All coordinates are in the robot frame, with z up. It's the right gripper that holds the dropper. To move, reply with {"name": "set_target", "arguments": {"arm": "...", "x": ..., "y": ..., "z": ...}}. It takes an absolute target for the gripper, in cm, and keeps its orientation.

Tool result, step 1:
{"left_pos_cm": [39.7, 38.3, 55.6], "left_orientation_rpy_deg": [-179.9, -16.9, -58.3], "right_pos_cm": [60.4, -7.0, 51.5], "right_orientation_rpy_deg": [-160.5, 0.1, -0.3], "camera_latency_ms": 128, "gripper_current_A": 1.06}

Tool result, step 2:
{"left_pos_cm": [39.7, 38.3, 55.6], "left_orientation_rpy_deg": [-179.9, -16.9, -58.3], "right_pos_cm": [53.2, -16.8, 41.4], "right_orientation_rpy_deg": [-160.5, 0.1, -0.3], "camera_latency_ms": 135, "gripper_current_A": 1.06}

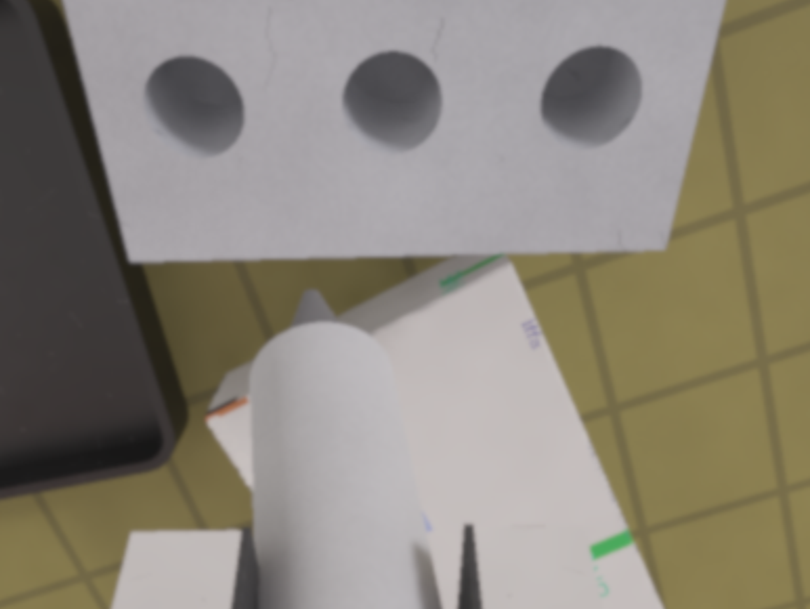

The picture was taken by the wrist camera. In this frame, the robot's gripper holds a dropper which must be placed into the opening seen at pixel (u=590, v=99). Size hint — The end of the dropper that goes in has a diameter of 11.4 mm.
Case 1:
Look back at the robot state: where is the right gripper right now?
[53.2, -16.8, 41.4]
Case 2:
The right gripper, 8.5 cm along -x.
{"name": "set_target", "arguments": {"arm": "right", "x": 44.7, "y": -16.8, "z": 41.4}}
